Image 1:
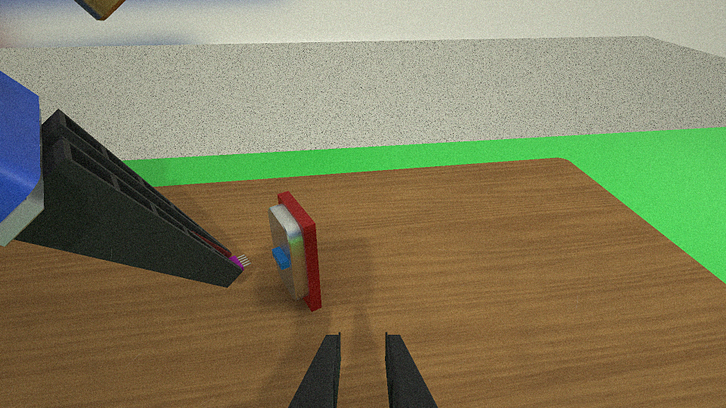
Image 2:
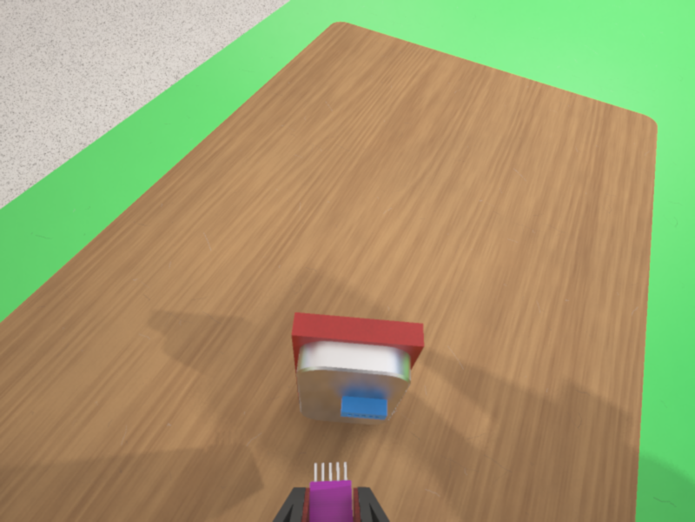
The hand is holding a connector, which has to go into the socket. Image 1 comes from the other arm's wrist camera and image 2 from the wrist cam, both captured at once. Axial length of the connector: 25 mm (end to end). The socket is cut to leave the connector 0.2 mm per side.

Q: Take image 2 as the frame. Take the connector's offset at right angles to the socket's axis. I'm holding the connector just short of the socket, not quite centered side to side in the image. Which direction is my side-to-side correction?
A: Rightward.
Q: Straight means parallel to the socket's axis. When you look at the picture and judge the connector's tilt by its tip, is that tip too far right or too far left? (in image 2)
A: The tip is too far left.
